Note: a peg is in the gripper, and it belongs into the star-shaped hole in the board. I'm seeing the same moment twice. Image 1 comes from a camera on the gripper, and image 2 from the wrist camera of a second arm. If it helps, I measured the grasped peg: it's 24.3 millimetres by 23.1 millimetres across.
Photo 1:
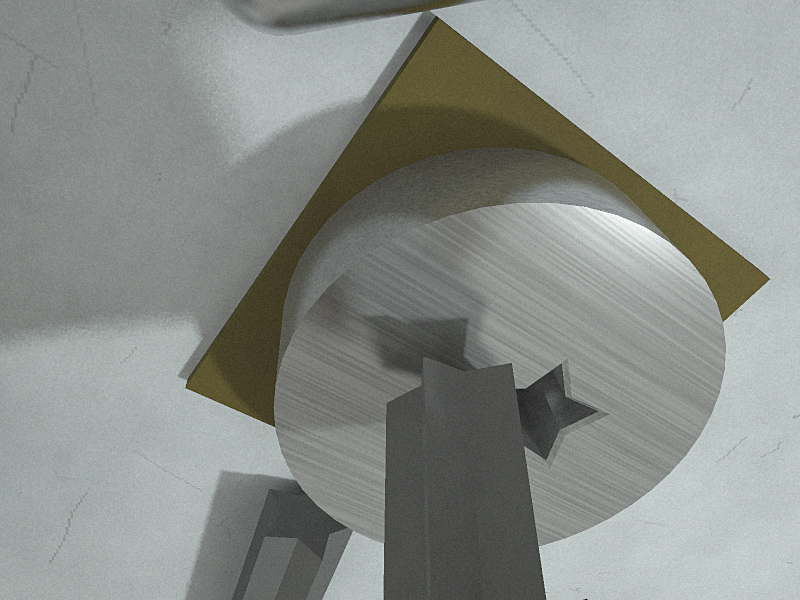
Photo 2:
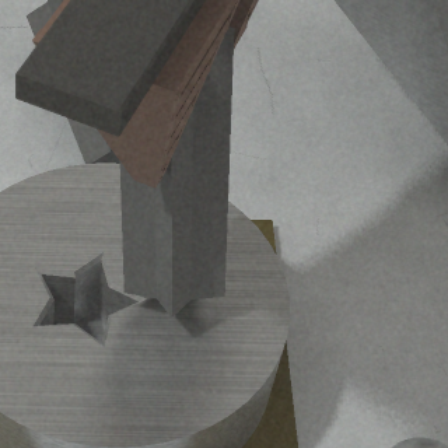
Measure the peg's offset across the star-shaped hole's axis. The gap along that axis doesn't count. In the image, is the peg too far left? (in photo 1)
Yes

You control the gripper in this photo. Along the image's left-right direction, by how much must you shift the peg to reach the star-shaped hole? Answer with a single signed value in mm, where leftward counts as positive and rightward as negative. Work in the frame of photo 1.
-12.5 mm

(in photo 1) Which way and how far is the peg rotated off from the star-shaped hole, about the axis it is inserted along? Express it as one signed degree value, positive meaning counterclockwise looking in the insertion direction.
-24.4°

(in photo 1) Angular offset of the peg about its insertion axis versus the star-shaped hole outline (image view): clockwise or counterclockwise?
clockwise

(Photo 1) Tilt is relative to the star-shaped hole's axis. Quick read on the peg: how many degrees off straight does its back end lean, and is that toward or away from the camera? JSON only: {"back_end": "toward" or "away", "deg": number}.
{"back_end": "away", "deg": 12.6}

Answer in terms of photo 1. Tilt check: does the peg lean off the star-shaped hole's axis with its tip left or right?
right

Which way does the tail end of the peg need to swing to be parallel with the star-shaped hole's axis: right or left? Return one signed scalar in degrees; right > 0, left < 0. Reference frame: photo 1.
9.4

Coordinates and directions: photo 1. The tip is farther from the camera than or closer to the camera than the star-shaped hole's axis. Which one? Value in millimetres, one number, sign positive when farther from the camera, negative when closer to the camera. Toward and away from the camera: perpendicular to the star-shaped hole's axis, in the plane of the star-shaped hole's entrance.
-18.1

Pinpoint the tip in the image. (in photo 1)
(456, 395)

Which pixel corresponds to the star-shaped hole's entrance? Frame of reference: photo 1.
(534, 419)

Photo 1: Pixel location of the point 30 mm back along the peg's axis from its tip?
(468, 563)

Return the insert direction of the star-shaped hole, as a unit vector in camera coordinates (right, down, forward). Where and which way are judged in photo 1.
[-0.09, -0.53, 0.84]

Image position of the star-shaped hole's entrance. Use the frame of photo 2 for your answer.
(84, 298)

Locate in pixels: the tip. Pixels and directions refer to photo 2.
(175, 284)

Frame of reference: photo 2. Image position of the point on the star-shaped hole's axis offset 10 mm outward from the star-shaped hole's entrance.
(85, 273)

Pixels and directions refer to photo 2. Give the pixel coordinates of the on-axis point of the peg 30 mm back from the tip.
(175, 180)

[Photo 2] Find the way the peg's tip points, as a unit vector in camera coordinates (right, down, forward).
[0.05, 0.77, 0.63]

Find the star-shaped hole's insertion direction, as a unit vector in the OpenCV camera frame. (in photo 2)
[-0.02, 0.58, 0.81]

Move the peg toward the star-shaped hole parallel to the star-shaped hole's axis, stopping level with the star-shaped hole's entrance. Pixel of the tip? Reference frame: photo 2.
(172, 301)

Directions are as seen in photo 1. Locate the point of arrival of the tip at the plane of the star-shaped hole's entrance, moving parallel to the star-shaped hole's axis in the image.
(450, 371)
